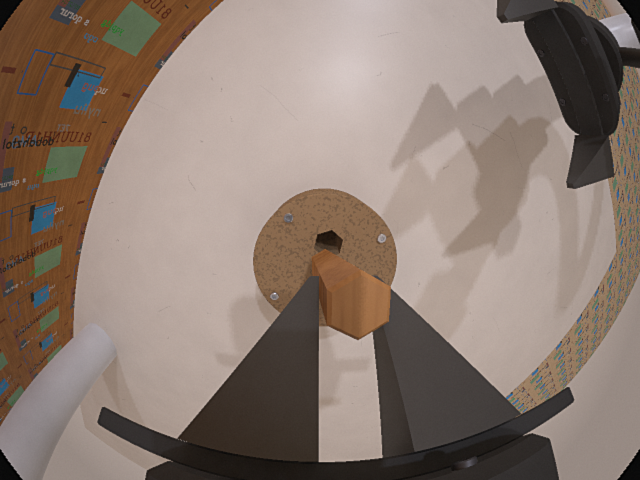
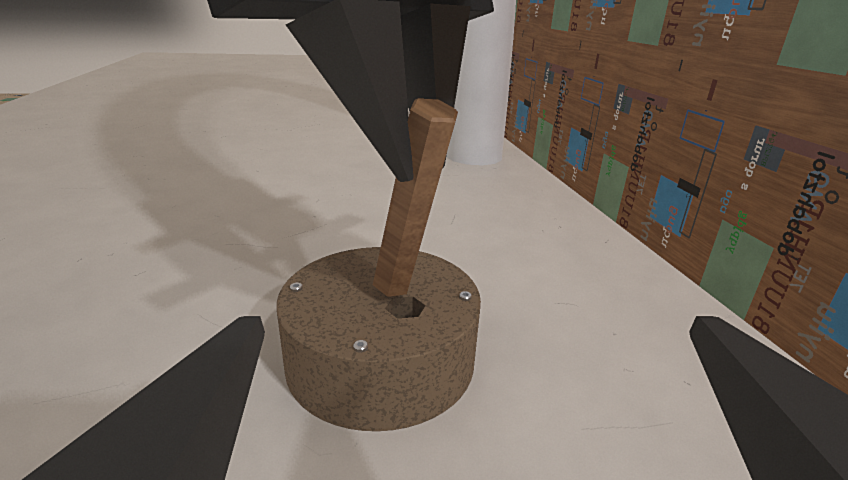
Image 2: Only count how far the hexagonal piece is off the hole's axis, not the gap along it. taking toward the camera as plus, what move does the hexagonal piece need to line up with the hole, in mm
+9 mm

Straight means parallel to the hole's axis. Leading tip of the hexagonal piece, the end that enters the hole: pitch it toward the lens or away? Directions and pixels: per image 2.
Toward the lens

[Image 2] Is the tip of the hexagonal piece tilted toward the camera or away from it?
away

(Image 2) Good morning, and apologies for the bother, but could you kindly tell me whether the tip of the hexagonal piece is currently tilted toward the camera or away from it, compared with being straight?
Away

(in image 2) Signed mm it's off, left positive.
7 mm

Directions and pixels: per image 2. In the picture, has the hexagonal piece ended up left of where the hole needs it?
Yes

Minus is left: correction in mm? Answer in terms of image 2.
7 mm

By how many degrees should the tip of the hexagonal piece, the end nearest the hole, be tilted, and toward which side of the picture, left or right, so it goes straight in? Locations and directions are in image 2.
10° to the right

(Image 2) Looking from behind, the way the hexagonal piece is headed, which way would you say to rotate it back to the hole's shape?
Clockwise.
